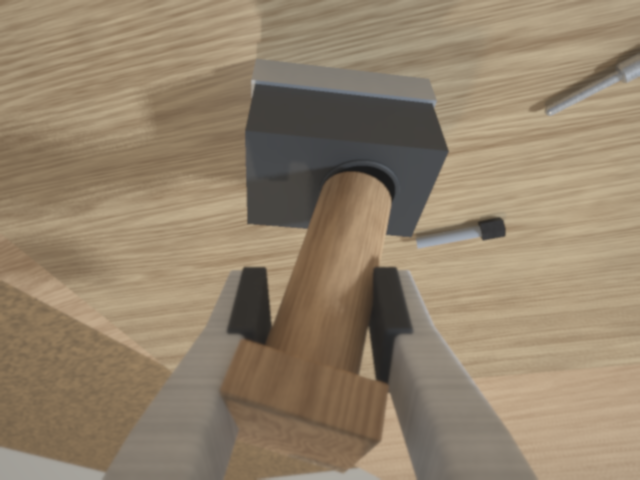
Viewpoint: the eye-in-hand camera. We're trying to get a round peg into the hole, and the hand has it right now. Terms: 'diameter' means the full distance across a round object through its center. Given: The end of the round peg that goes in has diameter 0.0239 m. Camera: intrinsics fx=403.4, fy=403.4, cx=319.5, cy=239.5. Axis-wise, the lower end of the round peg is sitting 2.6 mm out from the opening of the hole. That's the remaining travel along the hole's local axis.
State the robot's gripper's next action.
Tilt the round peg's back end 14° right and 2° away from the camera, pivoting on its tip. Shift the round peg 1 mm right and 1 mm away from the camera. Then slide it straight in.

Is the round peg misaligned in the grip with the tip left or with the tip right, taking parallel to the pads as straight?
Right
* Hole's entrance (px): (359, 194)
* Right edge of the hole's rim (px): (395, 190)
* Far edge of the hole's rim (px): (361, 218)
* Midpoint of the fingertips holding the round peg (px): (320, 297)
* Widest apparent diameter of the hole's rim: 72 px
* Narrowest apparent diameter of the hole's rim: 53 px
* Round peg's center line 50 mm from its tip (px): (321, 322)
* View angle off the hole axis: 43°
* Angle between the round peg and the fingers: 20°
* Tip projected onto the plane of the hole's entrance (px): (355, 191)
